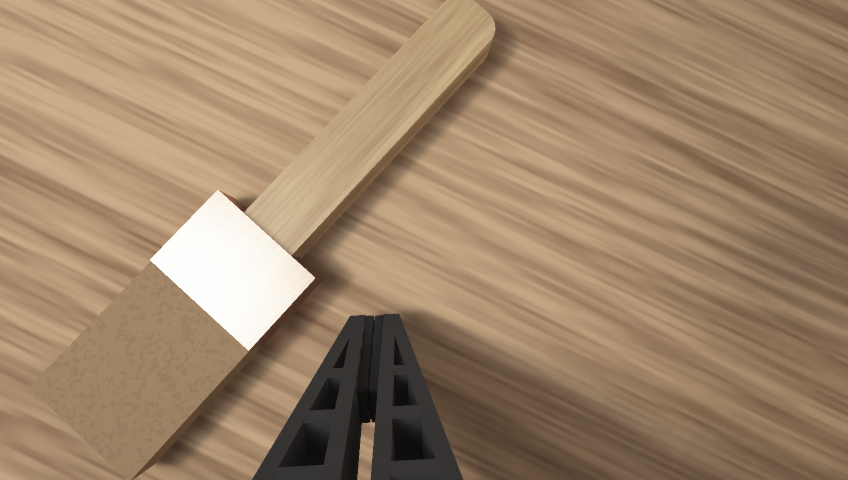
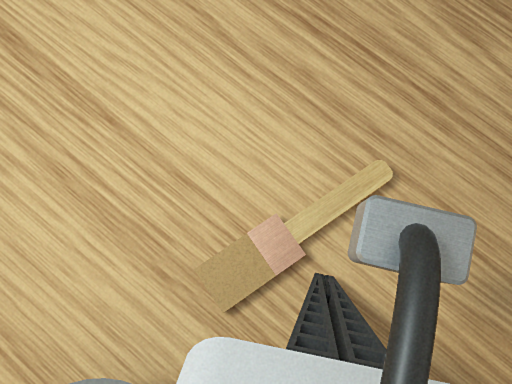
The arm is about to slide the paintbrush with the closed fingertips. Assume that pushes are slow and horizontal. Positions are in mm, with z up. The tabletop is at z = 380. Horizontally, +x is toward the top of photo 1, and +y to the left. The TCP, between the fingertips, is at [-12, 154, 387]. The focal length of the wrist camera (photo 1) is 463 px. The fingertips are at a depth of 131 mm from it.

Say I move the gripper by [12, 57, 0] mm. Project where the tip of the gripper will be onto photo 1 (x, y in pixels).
[174, 285]

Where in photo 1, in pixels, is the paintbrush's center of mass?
[269, 240]

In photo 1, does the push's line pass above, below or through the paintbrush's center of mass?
Below it

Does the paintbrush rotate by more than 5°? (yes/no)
yes

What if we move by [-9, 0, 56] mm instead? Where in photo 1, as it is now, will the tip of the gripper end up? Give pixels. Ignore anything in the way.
[349, 421]

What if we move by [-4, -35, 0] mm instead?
[500, 343]

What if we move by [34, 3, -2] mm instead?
[366, 212]

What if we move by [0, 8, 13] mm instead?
[340, 334]
